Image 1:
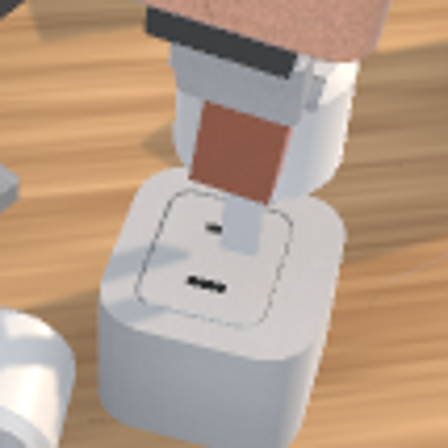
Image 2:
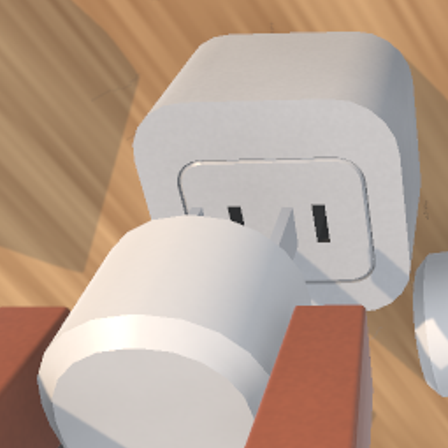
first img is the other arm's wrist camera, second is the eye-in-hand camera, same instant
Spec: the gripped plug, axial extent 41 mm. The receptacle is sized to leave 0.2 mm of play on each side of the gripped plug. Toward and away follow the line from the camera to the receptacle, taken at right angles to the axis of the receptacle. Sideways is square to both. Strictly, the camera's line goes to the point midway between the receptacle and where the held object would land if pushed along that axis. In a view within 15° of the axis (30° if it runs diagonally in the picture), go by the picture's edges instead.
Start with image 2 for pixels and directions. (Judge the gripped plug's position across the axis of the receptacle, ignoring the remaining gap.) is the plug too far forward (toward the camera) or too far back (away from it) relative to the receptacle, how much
too far forward, 3 mm
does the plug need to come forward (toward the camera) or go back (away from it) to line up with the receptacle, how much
back, 3 mm
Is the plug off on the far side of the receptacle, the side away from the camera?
No
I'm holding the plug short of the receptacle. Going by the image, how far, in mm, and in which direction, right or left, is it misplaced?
4 mm, left
